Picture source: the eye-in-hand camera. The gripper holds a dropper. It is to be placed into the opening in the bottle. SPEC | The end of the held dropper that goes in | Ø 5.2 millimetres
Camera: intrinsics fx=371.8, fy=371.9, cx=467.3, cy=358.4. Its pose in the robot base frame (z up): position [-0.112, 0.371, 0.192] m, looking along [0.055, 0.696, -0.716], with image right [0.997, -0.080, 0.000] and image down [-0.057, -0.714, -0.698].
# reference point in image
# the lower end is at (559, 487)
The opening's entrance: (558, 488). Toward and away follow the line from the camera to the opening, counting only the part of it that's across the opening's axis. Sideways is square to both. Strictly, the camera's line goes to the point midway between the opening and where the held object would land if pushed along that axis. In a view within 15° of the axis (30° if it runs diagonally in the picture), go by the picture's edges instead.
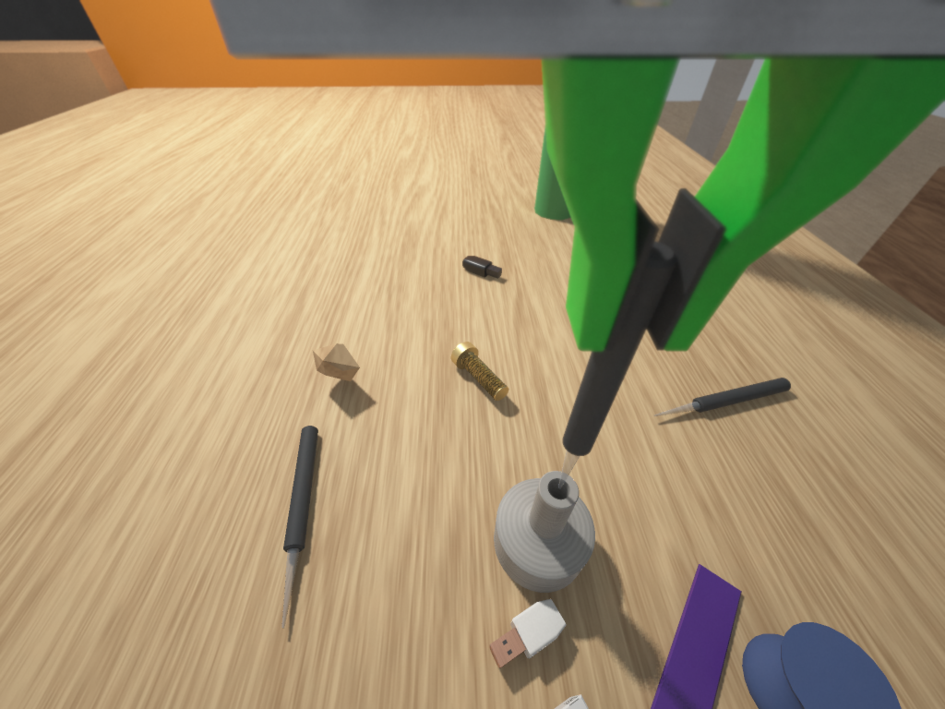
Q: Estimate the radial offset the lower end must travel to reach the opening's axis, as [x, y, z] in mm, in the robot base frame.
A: [0.0, 0.2, 0.0]

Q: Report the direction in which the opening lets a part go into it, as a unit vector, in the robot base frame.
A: [0.00, 0.00, -1.00]

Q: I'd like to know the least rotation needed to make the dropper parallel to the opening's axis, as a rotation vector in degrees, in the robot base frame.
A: [0, 0, 0]

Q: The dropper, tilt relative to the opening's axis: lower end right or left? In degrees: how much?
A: 0.0 deg

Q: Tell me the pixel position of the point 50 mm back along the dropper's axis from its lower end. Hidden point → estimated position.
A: (591, 406)

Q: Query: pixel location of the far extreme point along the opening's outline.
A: (562, 479)

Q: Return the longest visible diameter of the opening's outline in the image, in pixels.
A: 24 px

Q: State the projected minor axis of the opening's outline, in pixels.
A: 20 px

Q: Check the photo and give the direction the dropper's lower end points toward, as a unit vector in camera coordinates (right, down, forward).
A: [0.00, 0.70, 0.72]

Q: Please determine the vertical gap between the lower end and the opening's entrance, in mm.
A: 1.2 mm

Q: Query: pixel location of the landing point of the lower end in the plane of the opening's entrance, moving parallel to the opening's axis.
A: (559, 489)

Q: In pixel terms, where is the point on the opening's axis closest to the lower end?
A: (559, 487)
